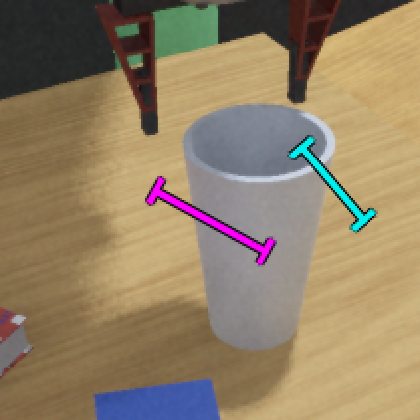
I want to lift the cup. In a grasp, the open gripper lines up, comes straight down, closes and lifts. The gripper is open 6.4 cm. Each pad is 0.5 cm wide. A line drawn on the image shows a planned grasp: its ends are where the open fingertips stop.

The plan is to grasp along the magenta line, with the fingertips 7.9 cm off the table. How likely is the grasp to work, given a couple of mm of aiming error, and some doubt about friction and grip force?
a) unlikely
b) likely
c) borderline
a
